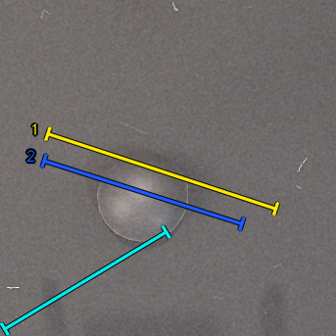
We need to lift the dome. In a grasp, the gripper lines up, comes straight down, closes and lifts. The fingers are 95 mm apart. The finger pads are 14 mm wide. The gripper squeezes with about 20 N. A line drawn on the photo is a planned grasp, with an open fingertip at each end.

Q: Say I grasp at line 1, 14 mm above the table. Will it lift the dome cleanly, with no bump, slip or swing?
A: No.
